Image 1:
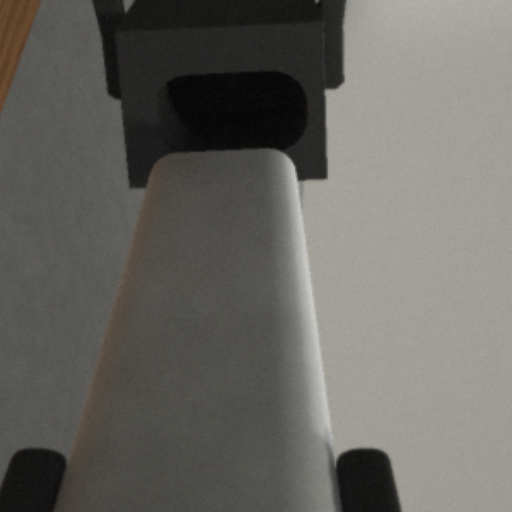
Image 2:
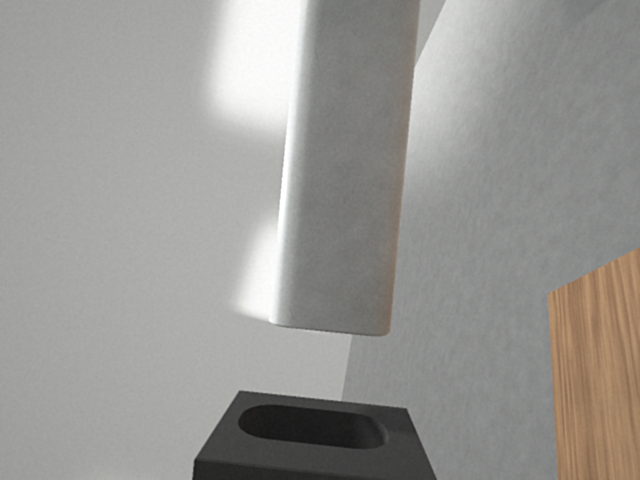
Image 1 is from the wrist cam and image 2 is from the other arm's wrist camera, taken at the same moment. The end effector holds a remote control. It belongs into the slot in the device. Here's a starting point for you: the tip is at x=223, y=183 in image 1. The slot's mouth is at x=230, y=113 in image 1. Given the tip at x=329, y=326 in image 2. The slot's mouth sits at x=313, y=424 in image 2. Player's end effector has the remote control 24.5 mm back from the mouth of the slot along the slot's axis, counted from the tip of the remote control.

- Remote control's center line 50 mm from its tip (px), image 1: x=216, y=278
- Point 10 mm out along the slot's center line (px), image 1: x=230, y=125
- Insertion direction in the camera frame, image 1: [0.00, -0.32, 0.95]
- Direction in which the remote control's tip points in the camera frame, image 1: [0.00, -0.32, 0.95]
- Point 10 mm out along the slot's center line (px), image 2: x=316, y=387
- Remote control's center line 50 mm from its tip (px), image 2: x=345, y=153
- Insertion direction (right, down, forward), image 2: [-0.09, 1.00, 0.00]
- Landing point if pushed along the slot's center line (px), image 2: x=321, y=410
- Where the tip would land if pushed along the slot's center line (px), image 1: x=225, y=150
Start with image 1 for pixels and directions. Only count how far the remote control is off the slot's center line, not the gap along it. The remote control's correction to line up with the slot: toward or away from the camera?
Toward
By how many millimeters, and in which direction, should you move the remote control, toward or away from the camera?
10 mm toward the camera
